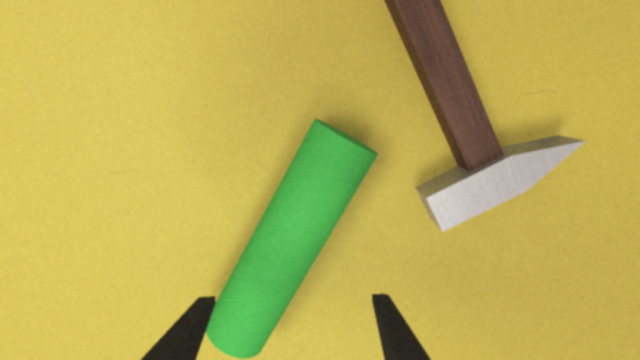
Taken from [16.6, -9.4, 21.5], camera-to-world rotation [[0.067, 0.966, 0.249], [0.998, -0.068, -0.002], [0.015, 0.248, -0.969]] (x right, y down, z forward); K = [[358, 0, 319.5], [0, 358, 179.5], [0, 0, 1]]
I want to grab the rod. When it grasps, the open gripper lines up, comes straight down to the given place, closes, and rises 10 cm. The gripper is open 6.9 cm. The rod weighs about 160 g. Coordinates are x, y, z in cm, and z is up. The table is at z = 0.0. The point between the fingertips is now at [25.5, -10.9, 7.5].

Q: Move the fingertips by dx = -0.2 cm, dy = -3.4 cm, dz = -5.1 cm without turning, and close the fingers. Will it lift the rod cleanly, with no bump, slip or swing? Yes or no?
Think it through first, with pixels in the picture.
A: Open fingertips: [179, 250] and [299, 248]
Their height above the table: 2.4 cm
Way in: a finger hits the rod at [298, 257].
Answer: No
